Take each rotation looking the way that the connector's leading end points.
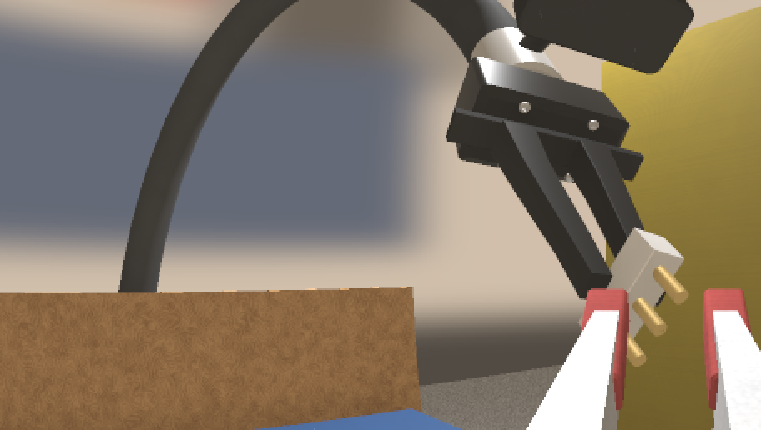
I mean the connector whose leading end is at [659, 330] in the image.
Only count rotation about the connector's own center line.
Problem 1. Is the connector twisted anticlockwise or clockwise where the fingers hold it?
Anticlockwise
